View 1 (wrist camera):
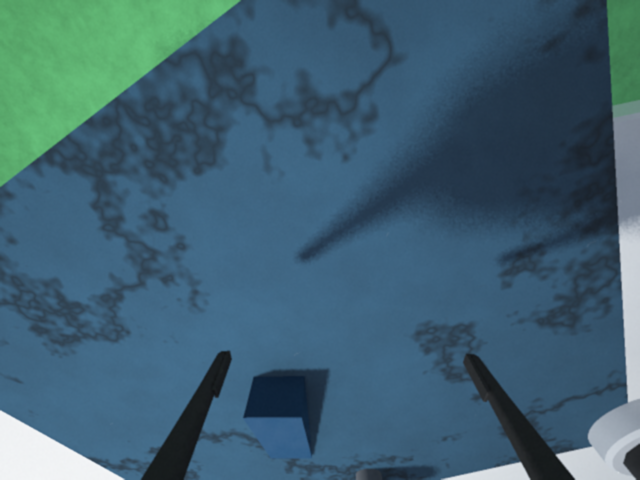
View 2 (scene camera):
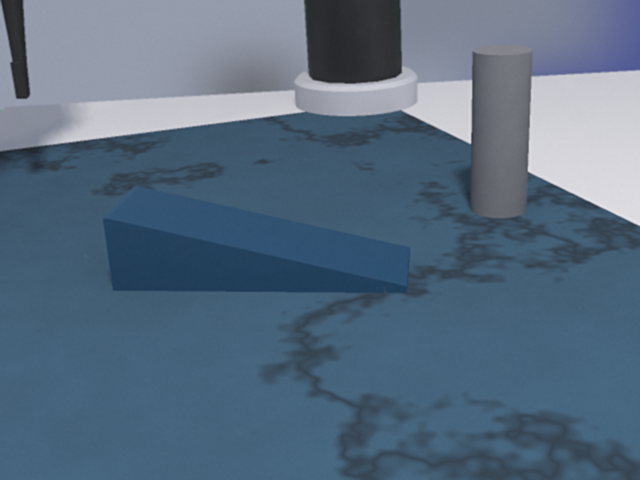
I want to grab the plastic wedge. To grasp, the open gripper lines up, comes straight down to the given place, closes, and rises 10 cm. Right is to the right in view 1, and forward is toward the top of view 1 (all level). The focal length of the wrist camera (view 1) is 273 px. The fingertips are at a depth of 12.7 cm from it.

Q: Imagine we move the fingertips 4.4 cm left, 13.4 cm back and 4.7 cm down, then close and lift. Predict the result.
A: It's held firmly, and lifts cleanly.

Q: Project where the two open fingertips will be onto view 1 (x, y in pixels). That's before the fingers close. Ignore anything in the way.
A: [219, 416] and [347, 418]

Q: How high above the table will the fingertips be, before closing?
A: 0.6 cm
